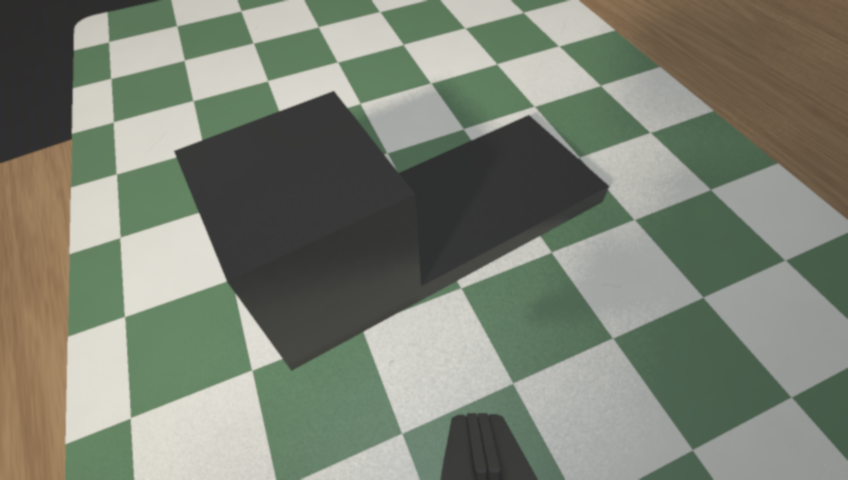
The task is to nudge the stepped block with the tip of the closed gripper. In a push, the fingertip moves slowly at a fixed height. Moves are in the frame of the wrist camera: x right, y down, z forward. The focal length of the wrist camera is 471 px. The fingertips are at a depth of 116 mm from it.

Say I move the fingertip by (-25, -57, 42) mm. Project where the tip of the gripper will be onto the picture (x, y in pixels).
(388, 205)

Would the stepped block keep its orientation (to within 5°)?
No.

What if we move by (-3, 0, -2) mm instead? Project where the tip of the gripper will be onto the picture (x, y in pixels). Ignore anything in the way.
(464, 427)

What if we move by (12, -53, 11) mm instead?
(515, 210)
